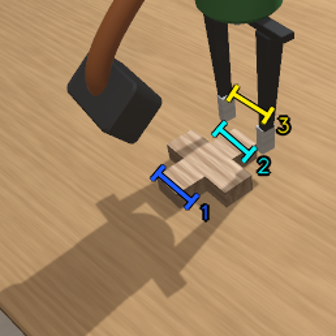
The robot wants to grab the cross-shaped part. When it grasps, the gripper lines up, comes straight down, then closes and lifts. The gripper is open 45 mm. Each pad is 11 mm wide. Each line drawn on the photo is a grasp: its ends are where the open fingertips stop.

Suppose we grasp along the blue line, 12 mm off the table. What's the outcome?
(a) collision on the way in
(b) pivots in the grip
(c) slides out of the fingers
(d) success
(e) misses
d
